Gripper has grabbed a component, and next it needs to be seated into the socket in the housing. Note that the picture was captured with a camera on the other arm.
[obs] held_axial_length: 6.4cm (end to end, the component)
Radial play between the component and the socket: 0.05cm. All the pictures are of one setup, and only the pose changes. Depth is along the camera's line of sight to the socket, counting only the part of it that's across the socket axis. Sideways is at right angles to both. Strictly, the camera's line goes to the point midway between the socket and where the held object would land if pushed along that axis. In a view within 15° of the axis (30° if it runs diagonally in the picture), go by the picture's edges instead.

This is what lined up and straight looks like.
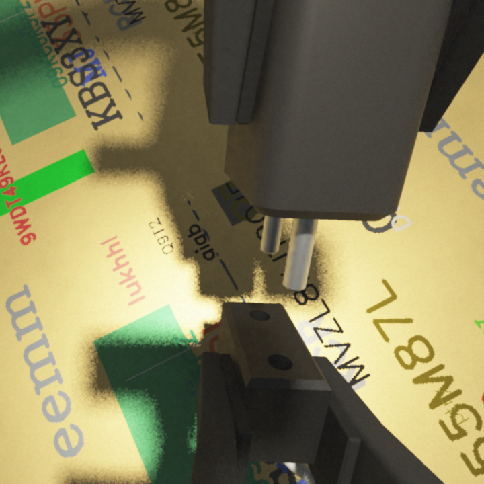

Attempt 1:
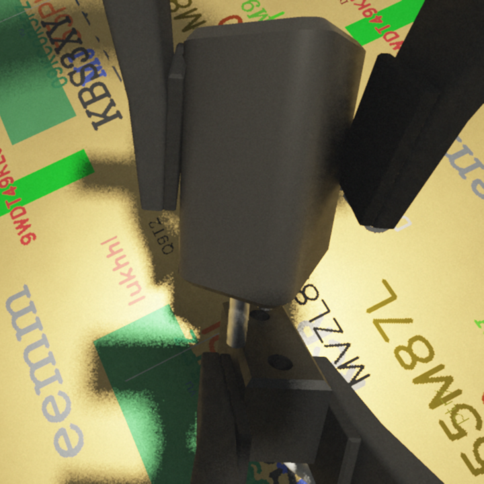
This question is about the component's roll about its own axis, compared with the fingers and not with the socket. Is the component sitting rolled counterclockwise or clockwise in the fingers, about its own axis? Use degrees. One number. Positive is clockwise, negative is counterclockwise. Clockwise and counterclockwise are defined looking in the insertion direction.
30
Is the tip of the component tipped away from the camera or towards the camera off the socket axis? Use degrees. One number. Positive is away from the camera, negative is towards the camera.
2
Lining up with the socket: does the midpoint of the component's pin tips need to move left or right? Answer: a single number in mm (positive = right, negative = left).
4.5
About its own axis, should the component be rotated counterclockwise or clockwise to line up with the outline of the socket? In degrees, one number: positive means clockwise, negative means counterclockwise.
-34
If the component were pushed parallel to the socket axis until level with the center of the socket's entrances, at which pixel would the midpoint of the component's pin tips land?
(251, 326)
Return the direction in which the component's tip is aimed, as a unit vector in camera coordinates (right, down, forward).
[0.00, 0.93, 0.37]

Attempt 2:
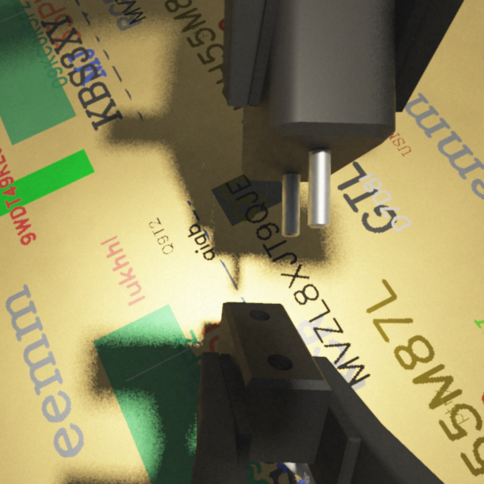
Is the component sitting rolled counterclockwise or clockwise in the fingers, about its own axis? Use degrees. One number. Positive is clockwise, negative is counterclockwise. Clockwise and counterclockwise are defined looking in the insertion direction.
0
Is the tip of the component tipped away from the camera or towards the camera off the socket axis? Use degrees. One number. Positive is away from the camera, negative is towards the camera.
-24
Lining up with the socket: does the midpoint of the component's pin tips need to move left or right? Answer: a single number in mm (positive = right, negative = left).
-3.7
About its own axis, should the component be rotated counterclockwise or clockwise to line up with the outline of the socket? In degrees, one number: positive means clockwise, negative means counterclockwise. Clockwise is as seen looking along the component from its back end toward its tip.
-2
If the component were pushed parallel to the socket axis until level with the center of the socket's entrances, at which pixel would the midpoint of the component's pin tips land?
(287, 321)
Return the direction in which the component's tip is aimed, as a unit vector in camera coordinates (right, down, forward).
[-0.04, 1.00, -0.08]

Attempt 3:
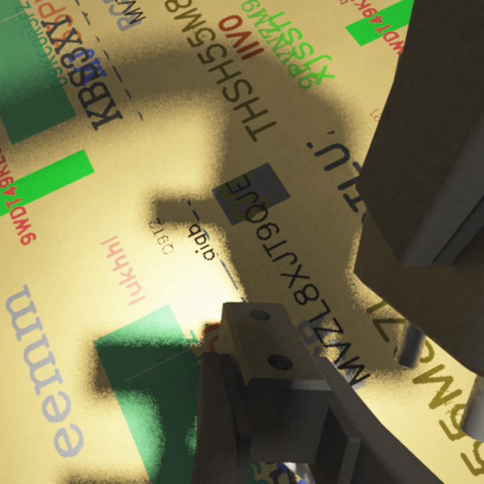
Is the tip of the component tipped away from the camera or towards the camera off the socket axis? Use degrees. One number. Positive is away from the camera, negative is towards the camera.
-2
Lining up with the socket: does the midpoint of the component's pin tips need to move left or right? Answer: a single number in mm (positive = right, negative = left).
-33.1
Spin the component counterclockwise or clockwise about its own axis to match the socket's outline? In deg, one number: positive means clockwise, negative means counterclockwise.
0
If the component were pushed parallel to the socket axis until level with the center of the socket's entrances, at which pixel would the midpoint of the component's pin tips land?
(434, 397)
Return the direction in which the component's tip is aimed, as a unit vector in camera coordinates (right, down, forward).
[-0.04, 0.95, 0.31]

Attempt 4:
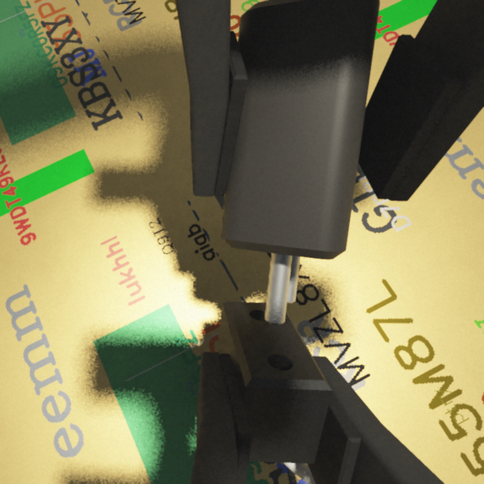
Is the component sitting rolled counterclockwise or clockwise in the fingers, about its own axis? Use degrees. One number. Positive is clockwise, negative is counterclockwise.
26
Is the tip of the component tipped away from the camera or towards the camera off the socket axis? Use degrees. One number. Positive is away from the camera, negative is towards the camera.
-12
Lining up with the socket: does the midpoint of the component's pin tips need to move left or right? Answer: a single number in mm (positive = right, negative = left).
-1.8
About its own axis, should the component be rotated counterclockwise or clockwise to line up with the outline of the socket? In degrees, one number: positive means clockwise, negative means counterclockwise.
-26
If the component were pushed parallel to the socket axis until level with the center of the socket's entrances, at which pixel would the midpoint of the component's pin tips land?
(278, 328)
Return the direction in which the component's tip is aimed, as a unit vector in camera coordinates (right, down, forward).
[-0.06, 0.99, 0.14]
